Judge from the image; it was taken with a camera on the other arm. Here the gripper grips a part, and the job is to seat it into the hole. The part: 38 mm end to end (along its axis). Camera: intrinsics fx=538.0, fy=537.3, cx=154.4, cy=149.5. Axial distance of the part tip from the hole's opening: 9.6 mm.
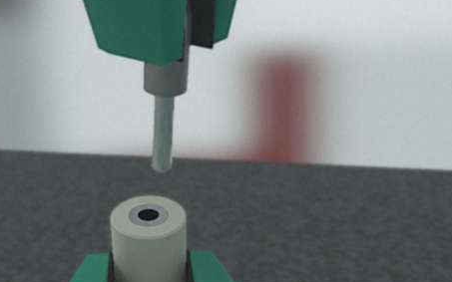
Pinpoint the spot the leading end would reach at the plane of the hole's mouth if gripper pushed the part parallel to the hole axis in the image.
(161, 207)
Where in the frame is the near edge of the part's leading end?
(161, 172)
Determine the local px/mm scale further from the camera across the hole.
2.7
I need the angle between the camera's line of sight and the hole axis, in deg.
56
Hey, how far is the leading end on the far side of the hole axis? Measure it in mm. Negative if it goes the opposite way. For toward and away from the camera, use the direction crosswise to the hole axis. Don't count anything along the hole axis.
2.8
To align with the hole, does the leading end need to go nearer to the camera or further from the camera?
Nearer
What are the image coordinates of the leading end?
(161, 168)
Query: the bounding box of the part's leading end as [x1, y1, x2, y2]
[154, 165, 168, 172]
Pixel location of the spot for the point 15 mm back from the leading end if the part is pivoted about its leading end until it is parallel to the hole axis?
(160, 101)
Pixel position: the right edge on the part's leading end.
(168, 168)
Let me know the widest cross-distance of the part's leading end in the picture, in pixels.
13
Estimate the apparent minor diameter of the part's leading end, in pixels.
7
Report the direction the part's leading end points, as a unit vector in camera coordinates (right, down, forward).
[-0.03, 0.87, 0.49]
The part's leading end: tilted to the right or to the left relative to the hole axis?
Left
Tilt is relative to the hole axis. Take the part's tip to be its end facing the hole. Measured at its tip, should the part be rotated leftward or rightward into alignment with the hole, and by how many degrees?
Rightward, 3°
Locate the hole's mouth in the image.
(148, 215)
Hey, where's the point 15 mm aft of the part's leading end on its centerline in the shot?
(164, 102)
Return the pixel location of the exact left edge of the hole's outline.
(137, 215)
